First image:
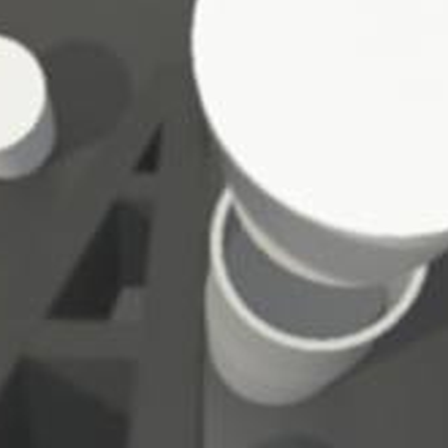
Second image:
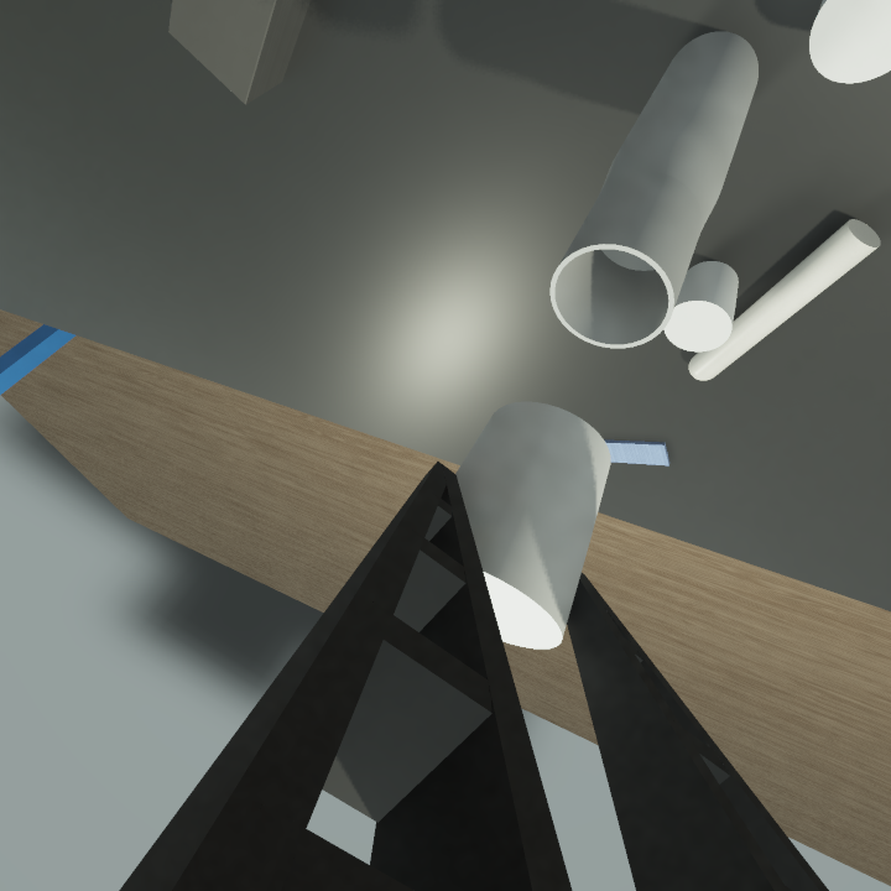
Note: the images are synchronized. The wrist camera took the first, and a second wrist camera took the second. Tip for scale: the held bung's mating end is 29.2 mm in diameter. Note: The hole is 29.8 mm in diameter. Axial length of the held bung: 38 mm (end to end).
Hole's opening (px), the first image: [320, 242]
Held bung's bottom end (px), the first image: [352, 162]
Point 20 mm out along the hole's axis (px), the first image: [332, 215]
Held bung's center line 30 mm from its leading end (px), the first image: [383, 69]
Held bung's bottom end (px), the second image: [547, 446]
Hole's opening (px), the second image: [609, 300]
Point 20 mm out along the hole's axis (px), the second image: [587, 347]
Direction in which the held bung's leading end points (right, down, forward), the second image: [0.43, -0.74, 0.52]
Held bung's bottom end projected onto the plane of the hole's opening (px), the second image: [613, 300]
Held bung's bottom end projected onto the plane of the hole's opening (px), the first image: [315, 247]
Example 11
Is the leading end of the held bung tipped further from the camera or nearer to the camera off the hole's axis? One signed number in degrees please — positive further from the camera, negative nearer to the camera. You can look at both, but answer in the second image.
-1
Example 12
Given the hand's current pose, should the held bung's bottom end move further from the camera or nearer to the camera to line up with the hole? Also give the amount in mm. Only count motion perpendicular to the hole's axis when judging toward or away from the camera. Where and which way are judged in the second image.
0 mm
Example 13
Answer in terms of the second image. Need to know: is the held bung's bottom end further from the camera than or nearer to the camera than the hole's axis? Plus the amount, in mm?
0 mm
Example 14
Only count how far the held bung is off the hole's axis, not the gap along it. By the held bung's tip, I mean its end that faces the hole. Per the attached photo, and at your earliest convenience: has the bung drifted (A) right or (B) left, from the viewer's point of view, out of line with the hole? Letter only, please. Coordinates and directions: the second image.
A
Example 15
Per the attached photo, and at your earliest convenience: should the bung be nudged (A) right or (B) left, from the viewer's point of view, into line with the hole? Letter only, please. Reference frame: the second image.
B
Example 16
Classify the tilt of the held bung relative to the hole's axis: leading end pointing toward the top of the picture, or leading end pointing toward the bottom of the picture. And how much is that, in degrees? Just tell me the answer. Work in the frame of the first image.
Down, 1°
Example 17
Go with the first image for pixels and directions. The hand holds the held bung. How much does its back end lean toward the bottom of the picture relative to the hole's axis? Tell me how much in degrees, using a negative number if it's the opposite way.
-1
